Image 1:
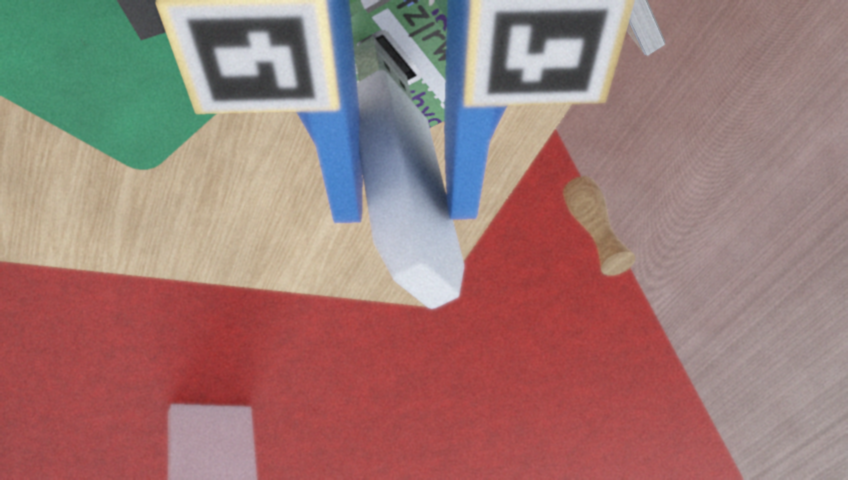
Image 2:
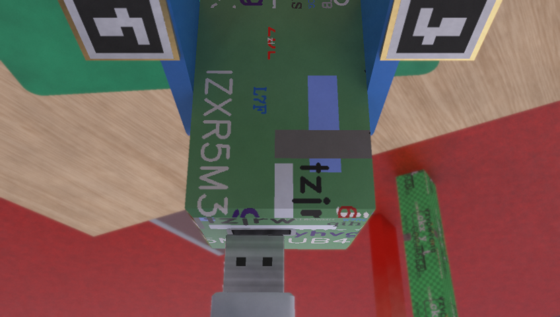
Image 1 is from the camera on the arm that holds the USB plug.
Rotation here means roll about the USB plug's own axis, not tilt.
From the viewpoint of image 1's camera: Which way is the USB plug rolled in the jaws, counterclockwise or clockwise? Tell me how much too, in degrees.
Counterclockwise, 31 deg

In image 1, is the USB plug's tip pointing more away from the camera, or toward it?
Away
